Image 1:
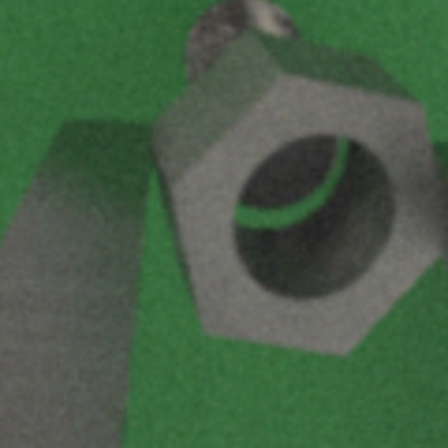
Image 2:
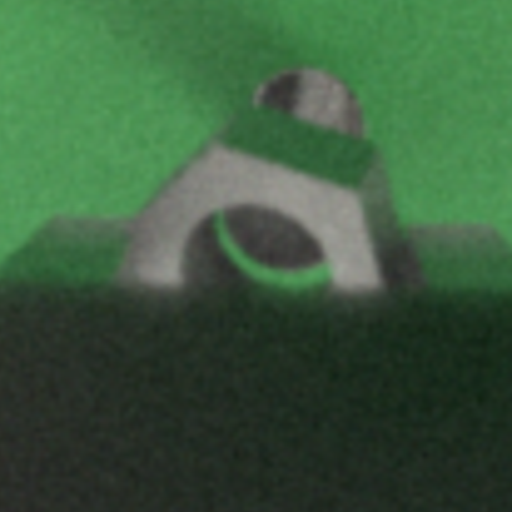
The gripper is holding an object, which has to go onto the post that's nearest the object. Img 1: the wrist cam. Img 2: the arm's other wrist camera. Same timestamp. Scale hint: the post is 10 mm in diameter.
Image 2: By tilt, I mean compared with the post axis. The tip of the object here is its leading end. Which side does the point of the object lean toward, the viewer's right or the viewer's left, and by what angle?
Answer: The viewer's right, 9°
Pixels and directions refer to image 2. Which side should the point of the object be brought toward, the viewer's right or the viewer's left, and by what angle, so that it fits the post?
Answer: The viewer's left, 9°
